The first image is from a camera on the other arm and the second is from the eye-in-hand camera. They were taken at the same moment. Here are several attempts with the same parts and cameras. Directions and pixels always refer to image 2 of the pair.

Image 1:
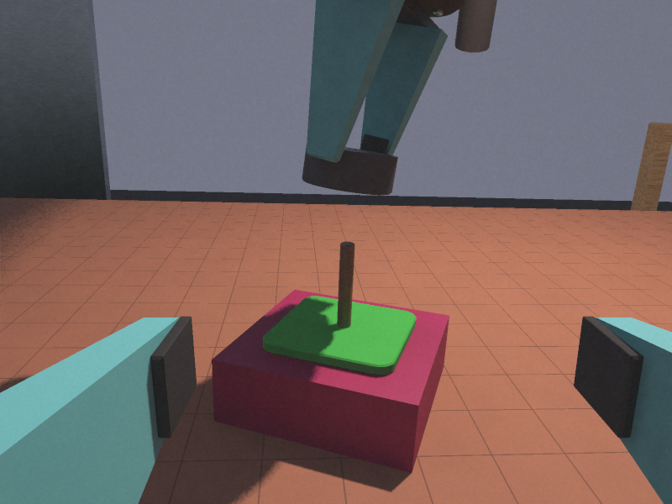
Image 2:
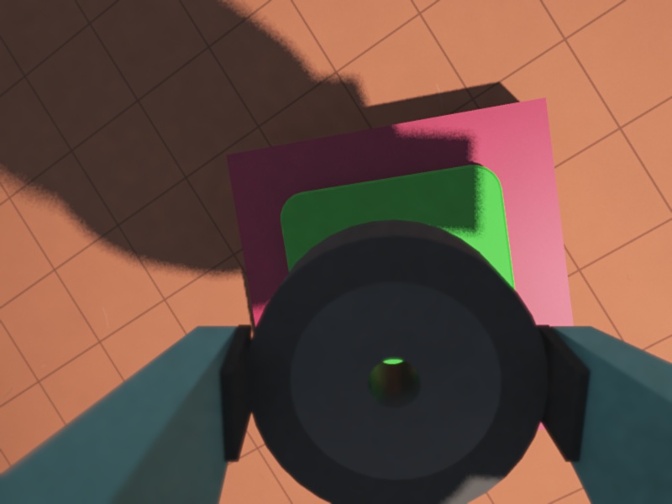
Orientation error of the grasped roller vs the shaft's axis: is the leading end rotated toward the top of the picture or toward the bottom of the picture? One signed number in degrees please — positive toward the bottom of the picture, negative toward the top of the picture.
-4
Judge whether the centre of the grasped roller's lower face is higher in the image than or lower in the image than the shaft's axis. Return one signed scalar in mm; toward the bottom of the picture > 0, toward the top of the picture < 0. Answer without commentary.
-3.9
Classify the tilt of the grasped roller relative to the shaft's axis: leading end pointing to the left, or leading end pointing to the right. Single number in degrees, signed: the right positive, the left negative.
-6
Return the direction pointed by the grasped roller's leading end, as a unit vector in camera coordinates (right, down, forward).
[0.07, -0.19, 0.98]

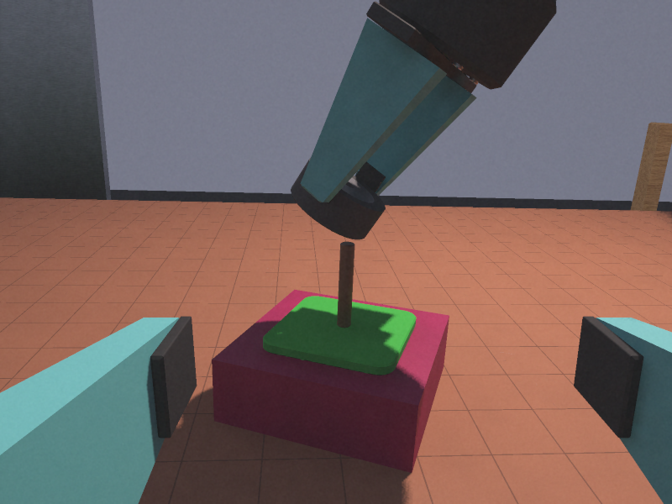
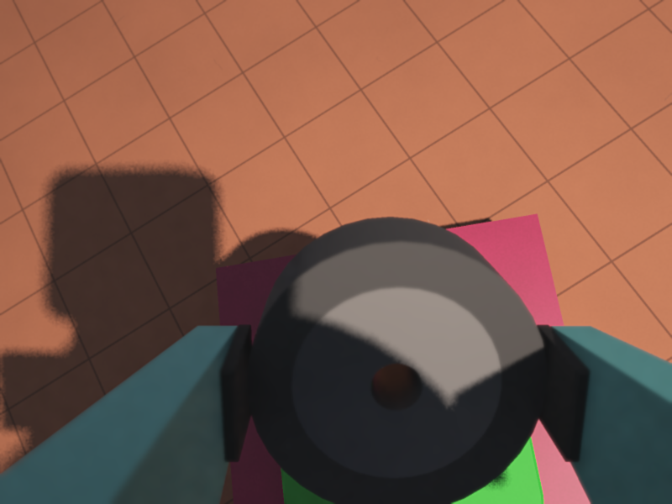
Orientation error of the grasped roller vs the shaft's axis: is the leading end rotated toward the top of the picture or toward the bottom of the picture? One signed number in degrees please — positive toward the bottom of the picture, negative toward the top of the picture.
-30
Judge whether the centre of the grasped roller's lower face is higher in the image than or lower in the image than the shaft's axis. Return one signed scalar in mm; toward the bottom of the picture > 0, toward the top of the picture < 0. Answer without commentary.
-12.7
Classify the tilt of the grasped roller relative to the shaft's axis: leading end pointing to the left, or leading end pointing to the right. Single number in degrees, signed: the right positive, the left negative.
-8
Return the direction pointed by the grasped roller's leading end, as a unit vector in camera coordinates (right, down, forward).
[0.00, -0.26, 0.97]
